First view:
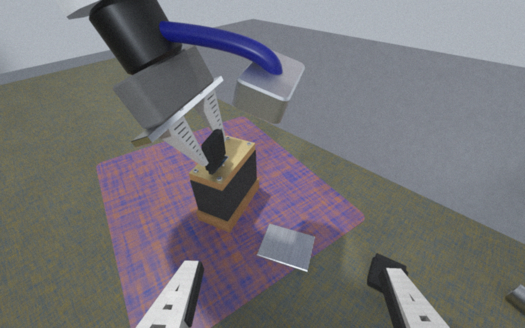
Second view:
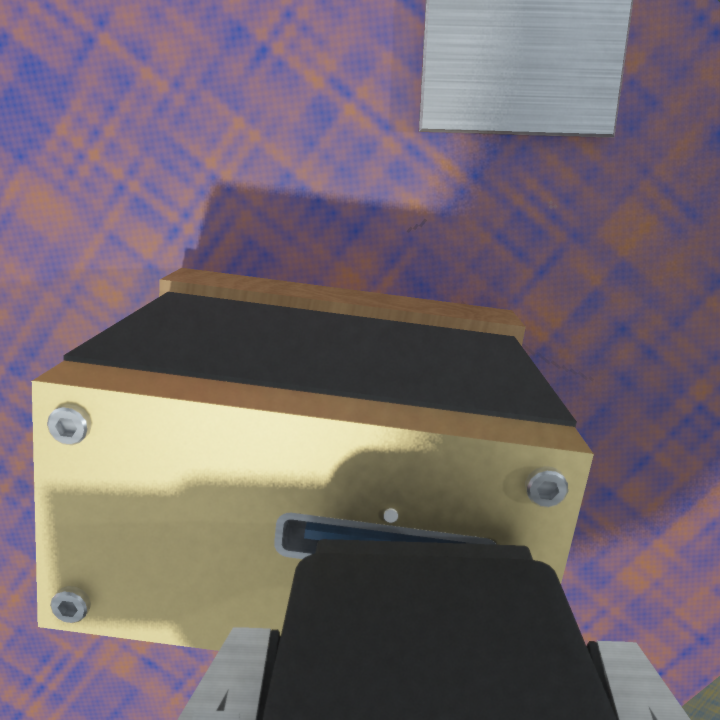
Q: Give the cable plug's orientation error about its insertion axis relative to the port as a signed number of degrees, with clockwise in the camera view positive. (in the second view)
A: -6.4°

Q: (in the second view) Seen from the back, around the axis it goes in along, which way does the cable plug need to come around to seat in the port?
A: Clockwise

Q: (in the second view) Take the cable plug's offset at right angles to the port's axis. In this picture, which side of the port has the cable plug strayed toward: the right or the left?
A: It has strayed toward the right.

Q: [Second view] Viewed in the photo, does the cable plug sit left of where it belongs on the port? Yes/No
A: No
